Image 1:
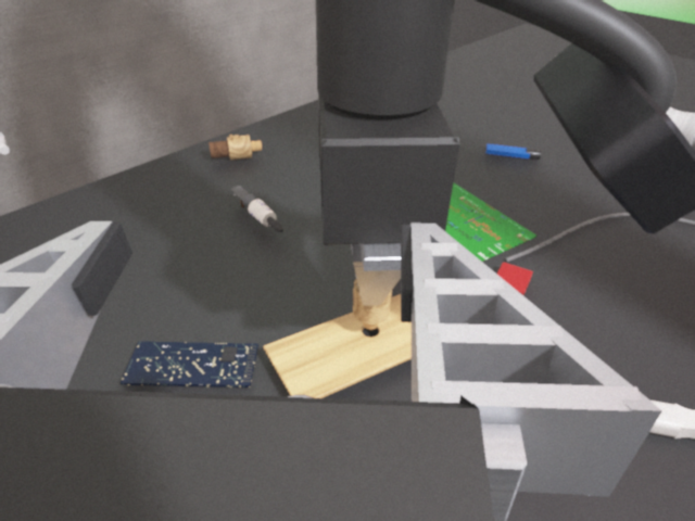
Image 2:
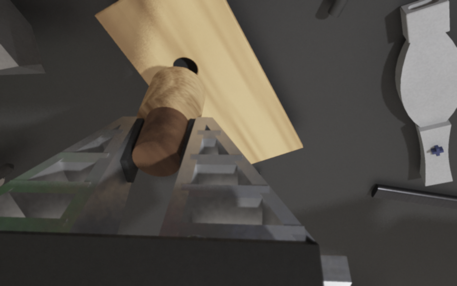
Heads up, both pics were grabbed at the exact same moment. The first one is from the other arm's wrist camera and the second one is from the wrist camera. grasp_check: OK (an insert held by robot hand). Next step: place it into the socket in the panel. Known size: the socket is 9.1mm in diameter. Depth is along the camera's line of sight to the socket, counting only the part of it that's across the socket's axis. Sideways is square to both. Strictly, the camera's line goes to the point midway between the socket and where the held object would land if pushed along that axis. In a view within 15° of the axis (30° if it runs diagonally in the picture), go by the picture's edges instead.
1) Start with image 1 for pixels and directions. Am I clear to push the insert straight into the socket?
Yes. It's lined up and straight, so slide it straight in.
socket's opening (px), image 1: (370, 330)
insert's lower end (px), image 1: (370, 323)
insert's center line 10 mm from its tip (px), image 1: (371, 309)
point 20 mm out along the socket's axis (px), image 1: (372, 301)
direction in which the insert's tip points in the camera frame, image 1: [-0.02, 0.78, 0.62]
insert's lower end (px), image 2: (182, 76)
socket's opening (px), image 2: (184, 69)
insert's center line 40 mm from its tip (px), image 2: (157, 157)
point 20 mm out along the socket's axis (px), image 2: (174, 102)
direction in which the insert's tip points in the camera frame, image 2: [0.07, -0.66, 0.74]
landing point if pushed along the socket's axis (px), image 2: (184, 69)
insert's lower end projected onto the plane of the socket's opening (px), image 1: (370, 330)
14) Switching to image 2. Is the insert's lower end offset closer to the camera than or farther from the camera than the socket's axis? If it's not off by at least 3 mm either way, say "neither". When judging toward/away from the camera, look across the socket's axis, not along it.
neither
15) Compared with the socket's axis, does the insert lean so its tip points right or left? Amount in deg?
0 degrees
